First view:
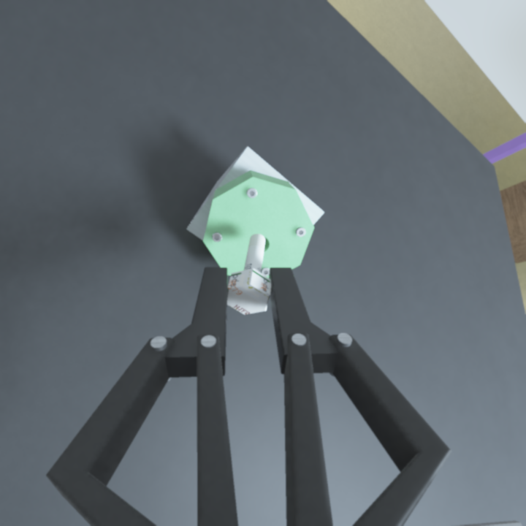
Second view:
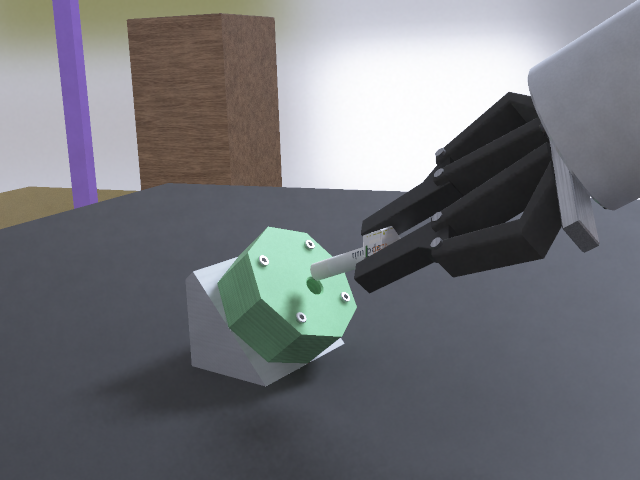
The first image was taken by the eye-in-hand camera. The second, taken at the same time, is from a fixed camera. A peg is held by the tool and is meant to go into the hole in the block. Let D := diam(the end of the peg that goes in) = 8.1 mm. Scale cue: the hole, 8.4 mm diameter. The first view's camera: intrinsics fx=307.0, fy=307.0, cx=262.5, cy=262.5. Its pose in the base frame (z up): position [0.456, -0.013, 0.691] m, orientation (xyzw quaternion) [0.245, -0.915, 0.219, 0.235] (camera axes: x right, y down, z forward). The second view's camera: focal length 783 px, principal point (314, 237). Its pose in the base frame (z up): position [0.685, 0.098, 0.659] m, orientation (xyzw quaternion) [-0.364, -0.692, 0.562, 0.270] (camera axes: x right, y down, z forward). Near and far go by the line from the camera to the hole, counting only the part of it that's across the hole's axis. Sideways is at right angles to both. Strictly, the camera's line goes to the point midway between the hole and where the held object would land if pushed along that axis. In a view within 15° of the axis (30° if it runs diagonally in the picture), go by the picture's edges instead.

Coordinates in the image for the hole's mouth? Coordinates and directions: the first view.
(260, 244)

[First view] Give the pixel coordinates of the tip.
(257, 240)

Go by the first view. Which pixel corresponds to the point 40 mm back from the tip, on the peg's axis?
(247, 296)

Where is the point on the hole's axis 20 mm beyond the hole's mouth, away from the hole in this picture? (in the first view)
(263, 258)

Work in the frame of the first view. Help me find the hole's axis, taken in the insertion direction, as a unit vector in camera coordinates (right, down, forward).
[-0.09, -0.41, 0.91]

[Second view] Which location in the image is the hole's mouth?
(314, 285)

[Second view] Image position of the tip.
(316, 272)

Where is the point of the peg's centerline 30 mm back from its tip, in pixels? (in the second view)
(370, 254)

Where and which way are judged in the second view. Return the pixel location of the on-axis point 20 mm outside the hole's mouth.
(341, 262)

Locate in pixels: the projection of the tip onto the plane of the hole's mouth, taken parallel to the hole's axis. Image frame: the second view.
(303, 283)

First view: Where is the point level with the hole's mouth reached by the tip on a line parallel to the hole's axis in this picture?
(256, 234)

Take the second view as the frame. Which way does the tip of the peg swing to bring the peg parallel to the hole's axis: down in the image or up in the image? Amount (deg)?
down, 19°

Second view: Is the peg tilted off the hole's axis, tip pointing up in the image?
yes

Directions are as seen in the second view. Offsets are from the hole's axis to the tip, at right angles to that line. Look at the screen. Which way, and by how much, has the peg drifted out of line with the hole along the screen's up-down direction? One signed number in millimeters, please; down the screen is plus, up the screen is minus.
-4.4 mm

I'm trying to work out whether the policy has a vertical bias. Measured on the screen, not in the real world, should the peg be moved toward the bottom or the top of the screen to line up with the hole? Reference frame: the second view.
Bottom

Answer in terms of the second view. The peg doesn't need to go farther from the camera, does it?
Yes, it does.

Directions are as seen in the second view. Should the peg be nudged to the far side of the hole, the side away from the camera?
Yes
